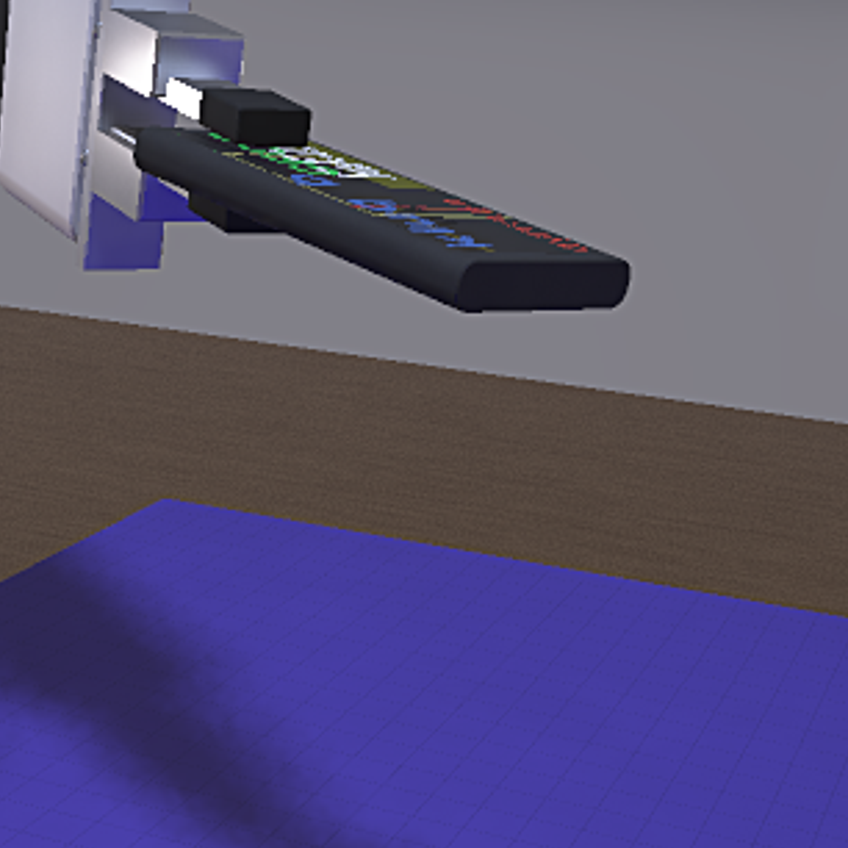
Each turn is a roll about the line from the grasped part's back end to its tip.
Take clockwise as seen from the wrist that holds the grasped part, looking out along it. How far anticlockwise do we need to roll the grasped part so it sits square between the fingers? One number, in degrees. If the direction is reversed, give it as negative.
-3.8
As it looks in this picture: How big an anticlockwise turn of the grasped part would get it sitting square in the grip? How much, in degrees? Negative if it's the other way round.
+3.8
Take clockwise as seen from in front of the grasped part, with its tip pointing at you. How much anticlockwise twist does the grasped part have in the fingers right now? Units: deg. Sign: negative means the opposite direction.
-3.8
